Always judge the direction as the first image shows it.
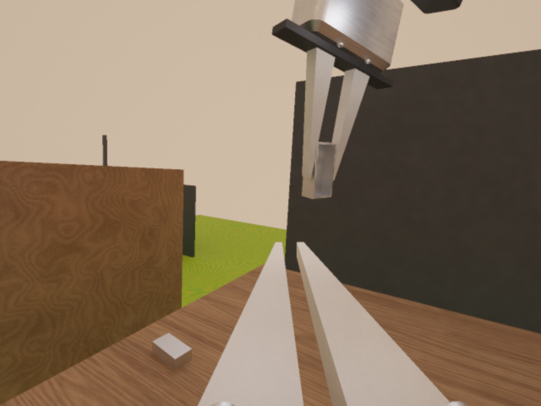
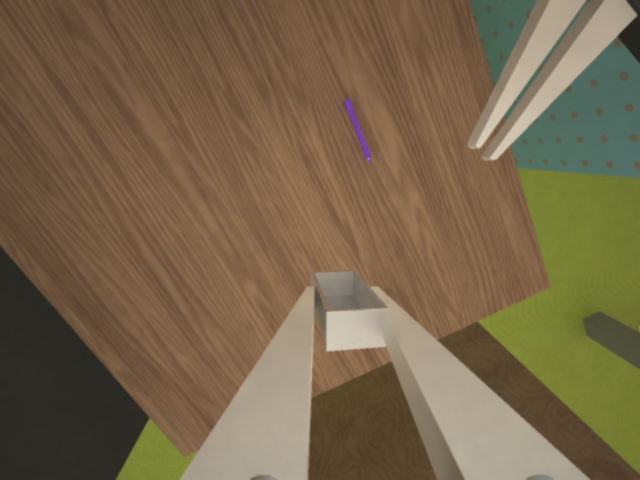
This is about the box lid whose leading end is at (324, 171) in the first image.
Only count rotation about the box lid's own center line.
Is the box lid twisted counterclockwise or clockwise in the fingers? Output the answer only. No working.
Counterclockwise
